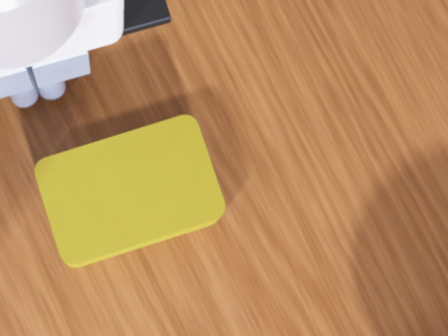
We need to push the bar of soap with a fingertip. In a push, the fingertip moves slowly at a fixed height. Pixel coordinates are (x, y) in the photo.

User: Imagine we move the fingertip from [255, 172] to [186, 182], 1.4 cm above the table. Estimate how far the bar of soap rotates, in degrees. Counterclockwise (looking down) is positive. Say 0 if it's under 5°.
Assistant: 0
